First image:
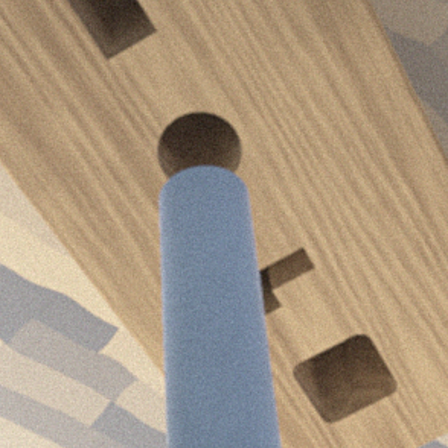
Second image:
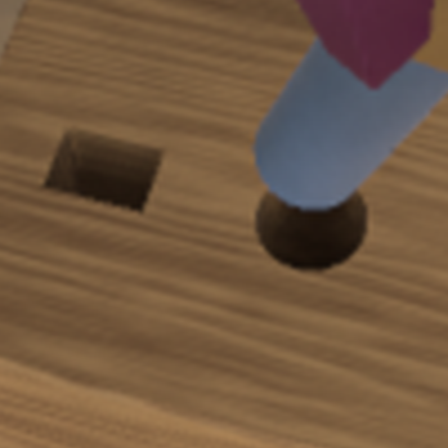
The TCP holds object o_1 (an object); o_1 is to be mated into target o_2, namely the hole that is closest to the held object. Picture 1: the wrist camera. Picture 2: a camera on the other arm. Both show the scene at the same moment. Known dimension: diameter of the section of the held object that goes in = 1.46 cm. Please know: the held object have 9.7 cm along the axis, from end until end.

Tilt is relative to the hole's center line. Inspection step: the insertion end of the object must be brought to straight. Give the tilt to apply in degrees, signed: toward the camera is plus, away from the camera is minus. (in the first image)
-18°
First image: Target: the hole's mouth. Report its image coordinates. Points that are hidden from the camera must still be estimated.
(199, 151)
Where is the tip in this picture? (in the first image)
(203, 192)
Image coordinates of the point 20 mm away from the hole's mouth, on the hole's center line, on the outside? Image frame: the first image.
(204, 198)
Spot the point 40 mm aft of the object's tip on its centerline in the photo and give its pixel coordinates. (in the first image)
(219, 394)
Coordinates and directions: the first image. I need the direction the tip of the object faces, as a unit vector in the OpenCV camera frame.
[-0.10, -0.72, 0.69]
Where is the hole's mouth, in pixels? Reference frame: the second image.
(311, 219)
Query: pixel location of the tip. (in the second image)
(308, 156)
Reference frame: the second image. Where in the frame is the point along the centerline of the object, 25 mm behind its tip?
(355, 97)
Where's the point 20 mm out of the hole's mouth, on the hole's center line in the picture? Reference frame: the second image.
(308, 148)
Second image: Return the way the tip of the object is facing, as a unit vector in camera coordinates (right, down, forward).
[-0.16, 0.37, 0.91]
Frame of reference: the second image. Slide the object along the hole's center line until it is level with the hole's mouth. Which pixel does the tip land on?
(311, 219)
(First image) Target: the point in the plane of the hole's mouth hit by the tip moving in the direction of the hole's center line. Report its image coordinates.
(199, 151)
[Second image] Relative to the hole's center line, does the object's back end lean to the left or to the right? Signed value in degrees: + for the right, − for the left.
13
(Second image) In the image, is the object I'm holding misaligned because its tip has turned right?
No
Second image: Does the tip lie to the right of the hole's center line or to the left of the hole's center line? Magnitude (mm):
0 mm
